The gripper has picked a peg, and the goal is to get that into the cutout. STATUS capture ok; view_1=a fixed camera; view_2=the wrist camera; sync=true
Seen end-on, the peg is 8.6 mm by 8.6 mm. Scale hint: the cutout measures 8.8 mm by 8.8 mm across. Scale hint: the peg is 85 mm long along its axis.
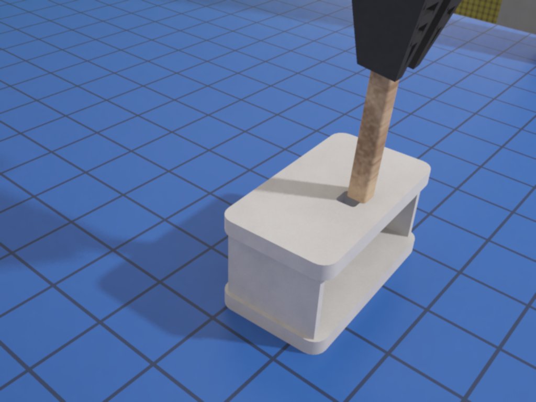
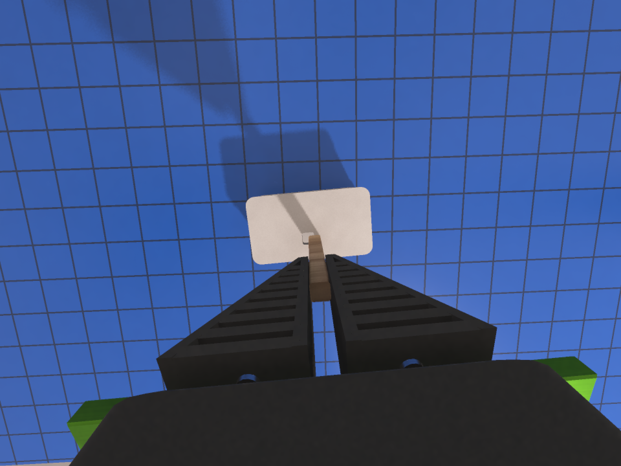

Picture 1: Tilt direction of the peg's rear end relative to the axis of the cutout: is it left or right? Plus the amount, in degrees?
Right, 2 degrees
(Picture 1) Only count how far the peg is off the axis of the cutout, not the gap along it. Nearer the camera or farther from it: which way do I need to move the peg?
Nearer the camera.
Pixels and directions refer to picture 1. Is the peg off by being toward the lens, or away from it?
Away from the lens, 3.2 mm.
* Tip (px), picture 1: (360, 195)
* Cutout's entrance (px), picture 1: (349, 198)
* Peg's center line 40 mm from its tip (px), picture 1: (378, 106)
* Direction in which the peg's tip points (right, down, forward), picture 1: [-0.07, 0.79, 0.61]
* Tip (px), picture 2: (314, 240)
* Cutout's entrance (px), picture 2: (308, 238)
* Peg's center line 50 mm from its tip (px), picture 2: (317, 263)
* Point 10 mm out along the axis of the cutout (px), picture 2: (308, 241)
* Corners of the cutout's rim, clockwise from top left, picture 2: (301, 233), (313, 232), (314, 243), (302, 245)
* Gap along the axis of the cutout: 0.04 cm
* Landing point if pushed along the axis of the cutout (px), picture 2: (314, 240)
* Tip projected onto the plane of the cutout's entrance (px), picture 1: (360, 195)
